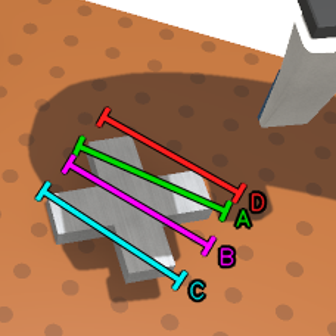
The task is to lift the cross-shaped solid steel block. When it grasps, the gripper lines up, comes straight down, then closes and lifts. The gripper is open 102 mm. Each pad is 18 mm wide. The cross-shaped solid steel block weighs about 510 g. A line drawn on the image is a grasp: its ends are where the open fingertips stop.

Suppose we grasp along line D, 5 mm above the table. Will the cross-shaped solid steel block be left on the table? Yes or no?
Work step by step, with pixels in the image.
Open fingertips: [103, 117] and [239, 193]
Way in: clear.
The fingers overlap it by 9 mm from their tips.
They meet a corner or a slope.
That's too steep for friction to hold.
Answer: Yes
